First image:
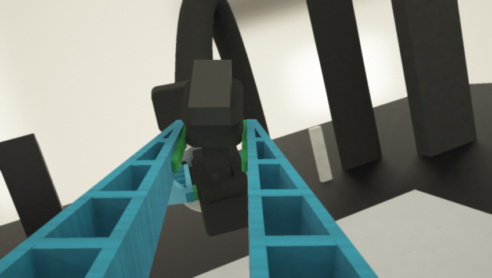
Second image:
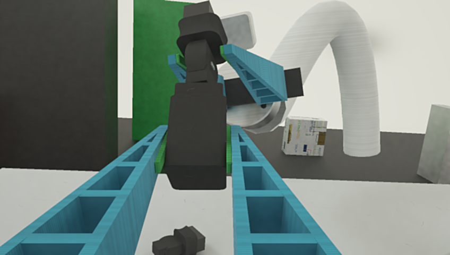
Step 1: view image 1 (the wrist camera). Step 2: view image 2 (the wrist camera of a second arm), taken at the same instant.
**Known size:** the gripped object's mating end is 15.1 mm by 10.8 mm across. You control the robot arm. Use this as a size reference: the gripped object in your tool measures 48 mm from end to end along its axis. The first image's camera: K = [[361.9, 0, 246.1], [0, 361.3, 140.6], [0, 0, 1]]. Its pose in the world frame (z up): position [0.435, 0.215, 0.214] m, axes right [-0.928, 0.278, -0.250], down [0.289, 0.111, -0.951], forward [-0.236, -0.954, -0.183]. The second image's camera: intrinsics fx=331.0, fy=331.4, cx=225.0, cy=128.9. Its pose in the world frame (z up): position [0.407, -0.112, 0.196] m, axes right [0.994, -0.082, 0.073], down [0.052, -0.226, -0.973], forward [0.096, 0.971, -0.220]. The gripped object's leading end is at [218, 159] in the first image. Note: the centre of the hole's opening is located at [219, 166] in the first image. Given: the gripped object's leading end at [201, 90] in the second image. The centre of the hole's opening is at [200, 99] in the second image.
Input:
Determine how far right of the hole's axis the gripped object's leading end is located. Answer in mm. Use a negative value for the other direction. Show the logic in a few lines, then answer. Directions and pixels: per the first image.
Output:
Leading end at [218, 159], hole at [219, 166]
Gap along the axis ≈ 5.2 mm
Pushed straight in, it lands at [219, 166]
Its miss has a component of 0.0 px left
Scale that way ≈ 2.12 px/mm
Offset = 0.0 / 2.12 = 0.0 mm
So: 0.0
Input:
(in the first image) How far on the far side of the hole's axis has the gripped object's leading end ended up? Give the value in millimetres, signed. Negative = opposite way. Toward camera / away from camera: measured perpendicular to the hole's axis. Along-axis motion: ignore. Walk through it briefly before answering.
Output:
The first image: leading end at [218, 159], hole at [219, 166]
The second image: leading end at [201, 90], hole at [200, 99]
Let g be the gap along the axis, d the offset away from the first image's camera, and s the offset to the right in the first image
s ≈ 0.0 mm
In the first image it looks 3.0 mm out along the axis: 0.58 g + 0.81 d = 3.0
In the second image it looks 4.3 mm out along the axis: 0.83 g + 0.54 d - 0.13 s = 4.3
Solving: g = 5.2 mm, d = 0.0 mm
So: 0.0
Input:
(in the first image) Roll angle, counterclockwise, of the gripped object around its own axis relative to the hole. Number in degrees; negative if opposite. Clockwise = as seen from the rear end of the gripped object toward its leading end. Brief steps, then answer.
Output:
Across its leading end, its midline runs from [207, 160] to [229, 159]
Matched to the hole, that would run from [207, 162] to [229, 157]
So it's rolled about 15° clockwise
So: -15
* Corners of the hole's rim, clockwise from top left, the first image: [204, 156], [227, 151], [234, 176], [211, 182]
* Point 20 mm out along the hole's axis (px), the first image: [216, 139]
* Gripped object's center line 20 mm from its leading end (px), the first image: [215, 131]
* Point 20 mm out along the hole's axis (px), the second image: [202, 66]
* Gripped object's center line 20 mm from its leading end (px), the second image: [202, 58]
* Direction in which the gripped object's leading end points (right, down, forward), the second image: [0.00, 0.88, -0.48]
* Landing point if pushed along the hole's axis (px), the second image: [200, 99]
